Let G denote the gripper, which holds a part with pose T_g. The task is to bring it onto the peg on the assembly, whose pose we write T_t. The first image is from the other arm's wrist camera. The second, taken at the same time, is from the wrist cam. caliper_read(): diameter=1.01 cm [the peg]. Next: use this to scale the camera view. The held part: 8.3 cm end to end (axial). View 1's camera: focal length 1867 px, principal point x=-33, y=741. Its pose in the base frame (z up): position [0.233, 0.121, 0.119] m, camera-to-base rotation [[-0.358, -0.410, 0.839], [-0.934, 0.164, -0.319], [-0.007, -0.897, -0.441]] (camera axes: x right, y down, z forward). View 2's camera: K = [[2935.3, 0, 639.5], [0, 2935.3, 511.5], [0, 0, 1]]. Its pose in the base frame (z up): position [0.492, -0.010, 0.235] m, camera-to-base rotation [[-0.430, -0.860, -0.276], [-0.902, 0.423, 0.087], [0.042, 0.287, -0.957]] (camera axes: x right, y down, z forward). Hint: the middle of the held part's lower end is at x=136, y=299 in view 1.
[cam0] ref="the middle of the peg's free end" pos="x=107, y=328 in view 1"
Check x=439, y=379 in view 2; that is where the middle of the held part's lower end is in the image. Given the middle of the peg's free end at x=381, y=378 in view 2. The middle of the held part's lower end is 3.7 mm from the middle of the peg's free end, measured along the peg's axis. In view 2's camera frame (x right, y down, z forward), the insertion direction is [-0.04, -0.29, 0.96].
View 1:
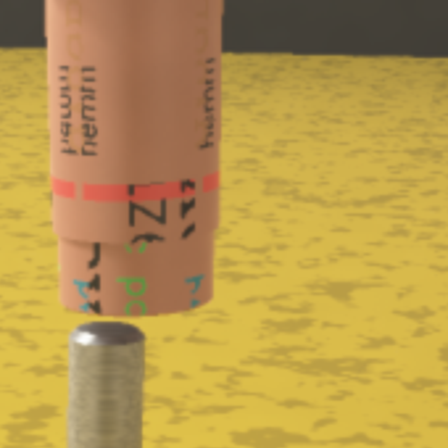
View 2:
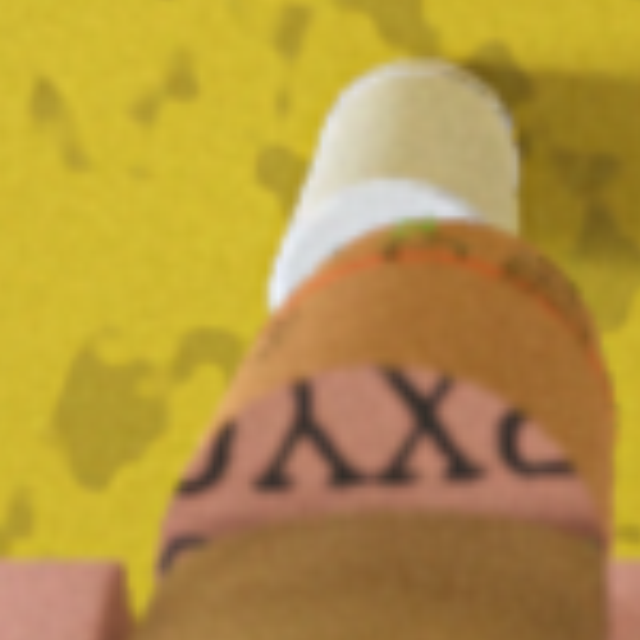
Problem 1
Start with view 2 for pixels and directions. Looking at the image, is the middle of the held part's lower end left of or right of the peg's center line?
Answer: Right
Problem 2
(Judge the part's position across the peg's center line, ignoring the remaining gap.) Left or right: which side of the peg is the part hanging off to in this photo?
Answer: right
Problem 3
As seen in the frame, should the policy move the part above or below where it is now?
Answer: Below
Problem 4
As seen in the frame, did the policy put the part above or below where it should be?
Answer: Above
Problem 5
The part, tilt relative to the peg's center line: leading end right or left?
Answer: Right
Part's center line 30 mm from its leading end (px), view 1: x=134, y=57
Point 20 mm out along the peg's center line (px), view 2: x=366, y=466
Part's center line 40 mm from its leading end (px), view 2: x=384, y=585
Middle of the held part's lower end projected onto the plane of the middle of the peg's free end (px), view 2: x=440, y=365
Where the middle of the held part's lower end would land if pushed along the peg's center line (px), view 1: x=135, y=327
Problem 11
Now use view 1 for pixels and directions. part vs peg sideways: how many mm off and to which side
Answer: 3.7 mm, right
